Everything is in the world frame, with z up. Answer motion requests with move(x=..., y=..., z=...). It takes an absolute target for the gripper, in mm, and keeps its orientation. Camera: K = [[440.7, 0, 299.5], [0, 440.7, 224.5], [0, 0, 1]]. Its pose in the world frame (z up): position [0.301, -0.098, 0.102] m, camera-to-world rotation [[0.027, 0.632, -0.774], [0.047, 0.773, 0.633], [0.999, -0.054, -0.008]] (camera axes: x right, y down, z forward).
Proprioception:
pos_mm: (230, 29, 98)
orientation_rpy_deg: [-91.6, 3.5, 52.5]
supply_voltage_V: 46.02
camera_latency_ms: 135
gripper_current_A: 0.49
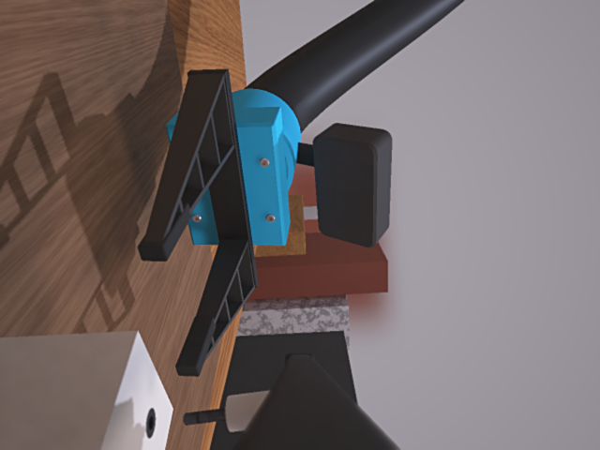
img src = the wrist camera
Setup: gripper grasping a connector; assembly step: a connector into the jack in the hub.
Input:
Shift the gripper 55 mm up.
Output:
move(x=230, y=29, z=153)
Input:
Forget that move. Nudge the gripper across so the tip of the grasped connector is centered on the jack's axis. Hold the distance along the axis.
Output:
move(x=229, y=32, z=98)
